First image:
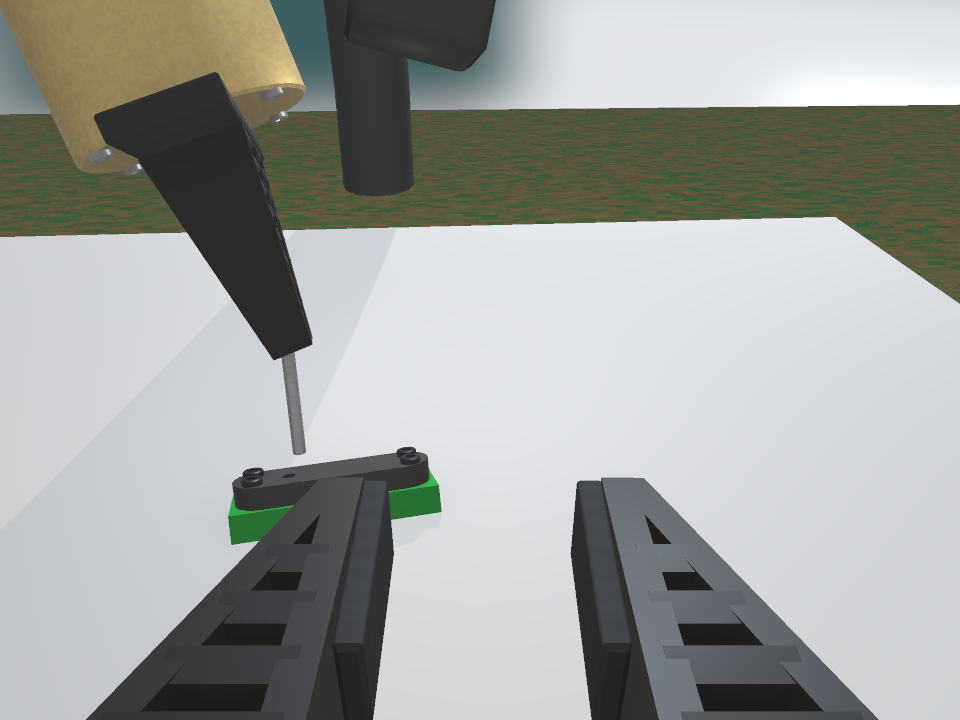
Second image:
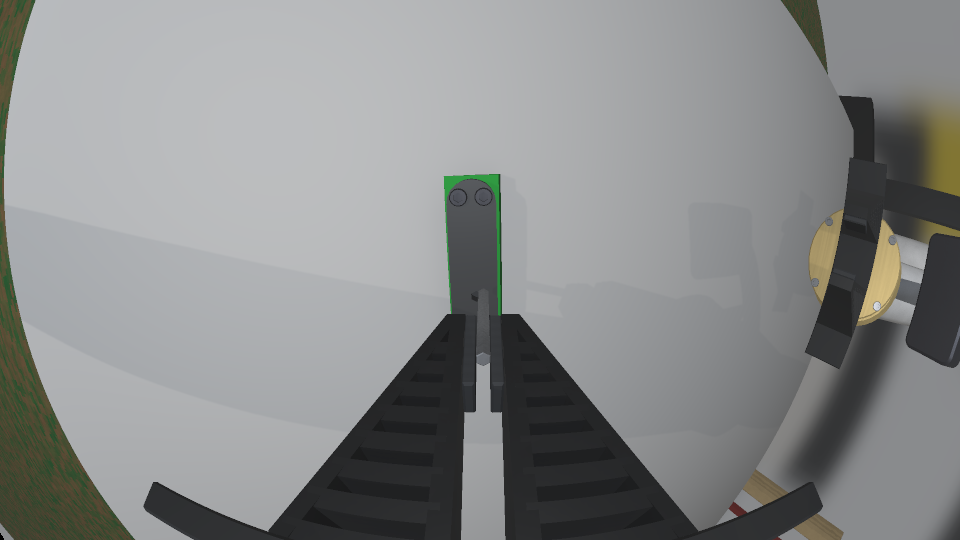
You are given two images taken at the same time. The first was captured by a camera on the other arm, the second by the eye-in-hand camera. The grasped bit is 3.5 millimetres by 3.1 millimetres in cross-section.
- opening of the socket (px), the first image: (289, 475)
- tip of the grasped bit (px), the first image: (299, 453)
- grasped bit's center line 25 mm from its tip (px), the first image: (289, 363)
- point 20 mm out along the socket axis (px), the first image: (280, 405)
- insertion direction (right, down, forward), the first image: [0.08, 0.98, 0.16]
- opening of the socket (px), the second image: (476, 296)
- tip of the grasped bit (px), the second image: (483, 293)
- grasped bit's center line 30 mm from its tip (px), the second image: (483, 339)
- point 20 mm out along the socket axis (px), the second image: (475, 322)
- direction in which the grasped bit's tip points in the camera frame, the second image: [0.00, -0.28, 0.96]
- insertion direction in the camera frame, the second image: [0.00, -0.28, 0.96]
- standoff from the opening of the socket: 0.0065 m
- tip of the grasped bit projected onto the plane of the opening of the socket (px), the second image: (483, 286)
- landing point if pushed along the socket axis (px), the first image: (302, 476)
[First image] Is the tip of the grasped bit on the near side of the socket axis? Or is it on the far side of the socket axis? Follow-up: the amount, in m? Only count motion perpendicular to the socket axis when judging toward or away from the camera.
near side, 0.0026 m
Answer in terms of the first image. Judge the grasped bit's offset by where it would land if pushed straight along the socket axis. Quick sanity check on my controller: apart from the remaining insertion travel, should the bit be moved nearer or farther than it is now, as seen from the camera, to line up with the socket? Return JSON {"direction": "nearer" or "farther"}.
{"direction": "farther"}
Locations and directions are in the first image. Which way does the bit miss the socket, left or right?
right
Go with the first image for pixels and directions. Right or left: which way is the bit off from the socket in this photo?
It's off to the right.
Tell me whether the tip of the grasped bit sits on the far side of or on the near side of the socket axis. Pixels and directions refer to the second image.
near side
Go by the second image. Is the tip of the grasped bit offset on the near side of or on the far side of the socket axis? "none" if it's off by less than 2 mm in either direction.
near side
